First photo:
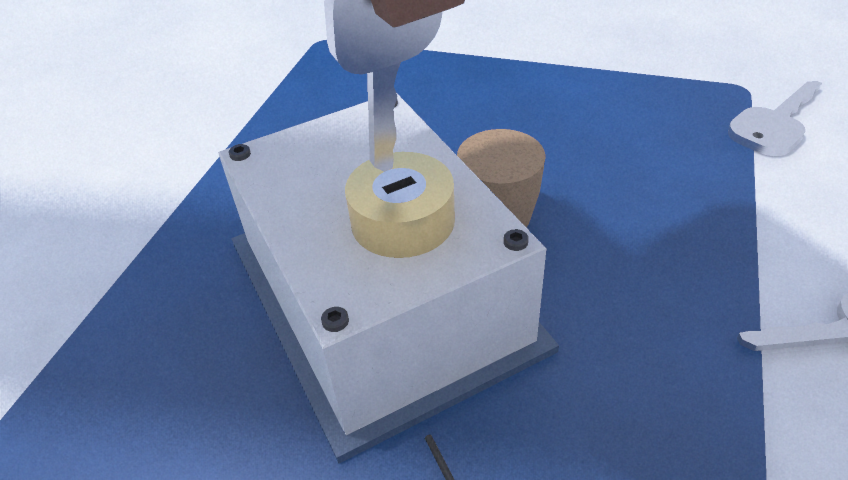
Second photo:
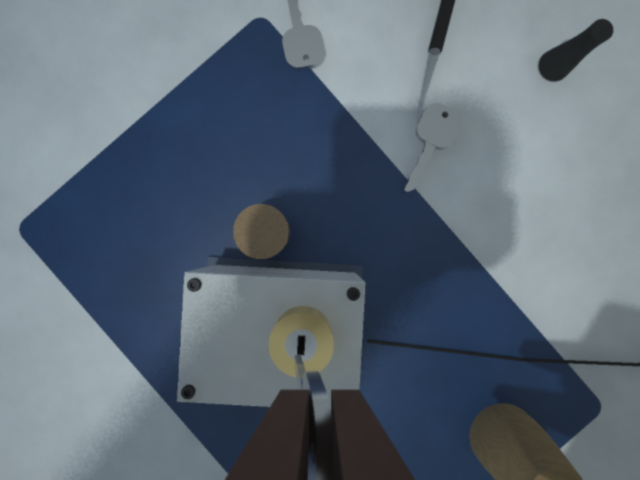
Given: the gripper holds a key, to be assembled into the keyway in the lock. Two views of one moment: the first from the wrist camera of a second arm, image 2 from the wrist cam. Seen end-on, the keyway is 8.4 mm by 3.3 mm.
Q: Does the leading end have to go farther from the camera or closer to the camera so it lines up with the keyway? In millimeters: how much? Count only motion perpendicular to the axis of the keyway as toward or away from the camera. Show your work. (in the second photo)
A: The second photo: leading end at x=297, y=357, keyway at x=301, y=345
The first photo: leading end at x=385, y=166, keyway at x=399, y=185
Let g be the gap along the axis, d the offset away from the second photo's camera, and s the offset to the right in the second photo
s ≈ -0.6 mm
In the second photo it looks 4.8 mm out along the axis: 0.36 g + 0.93 d + 0.01 s = 4.8
In the first photo it looks 4.8 mm out along the axis: 0.77 g - 0.17 d - 0.62 s = 4.8
Solving: g = 6.3 mm, d = 2.7 mm
Final answer: closer, 2.7 mm
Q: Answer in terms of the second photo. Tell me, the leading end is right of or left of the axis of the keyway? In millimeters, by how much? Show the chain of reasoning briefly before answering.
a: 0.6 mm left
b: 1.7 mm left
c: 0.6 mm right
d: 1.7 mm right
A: Leading end at x=297, y=357, keyway at x=301, y=345
Gap along the axis ≈ 6.4 mm
Pushed straight in, it lands at x=298, y=351
Its miss has a component of 1.5 px left
Scale that way ≈ 2.36 px/mm
Offset = 1.5 / 2.36 = 0.6 mm
Final answer: a
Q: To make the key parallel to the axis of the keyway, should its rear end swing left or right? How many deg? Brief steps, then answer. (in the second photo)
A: Leading end at x=297, y=357
50 mm back along its center line: x=319, y=447
If it were straight, that would be at x=279, y=451
The difference has a component of 39.2 px right
At about 4.46 px/mm, that's 39.2 / 4.46 = 8.8 mm
Its rear end leans asin(8.8 / 50) = 10° that way, so its leading end points left
Final answer: left, 10°
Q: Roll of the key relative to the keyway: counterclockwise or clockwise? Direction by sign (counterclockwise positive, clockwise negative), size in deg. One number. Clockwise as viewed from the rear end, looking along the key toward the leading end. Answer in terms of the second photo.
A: 3
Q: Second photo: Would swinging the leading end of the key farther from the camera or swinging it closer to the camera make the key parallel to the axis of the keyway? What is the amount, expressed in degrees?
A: closer, 2°
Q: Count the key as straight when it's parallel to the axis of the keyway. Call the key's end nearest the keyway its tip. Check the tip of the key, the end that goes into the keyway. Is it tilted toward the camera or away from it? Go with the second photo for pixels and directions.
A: Away from it
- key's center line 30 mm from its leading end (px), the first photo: x=386, y=69
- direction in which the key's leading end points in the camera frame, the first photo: [-0.05, 0.59, 0.80]
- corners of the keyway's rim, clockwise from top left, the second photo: x=297, y=335, x=305, y=335, x=304, y=355, x=296, y=354
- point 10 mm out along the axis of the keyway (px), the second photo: x=299, y=354
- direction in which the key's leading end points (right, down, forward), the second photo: [-0.18, 0.01, 0.98]
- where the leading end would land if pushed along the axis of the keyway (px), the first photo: x=388, y=186
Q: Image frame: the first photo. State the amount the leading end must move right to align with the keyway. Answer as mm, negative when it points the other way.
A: 2.8
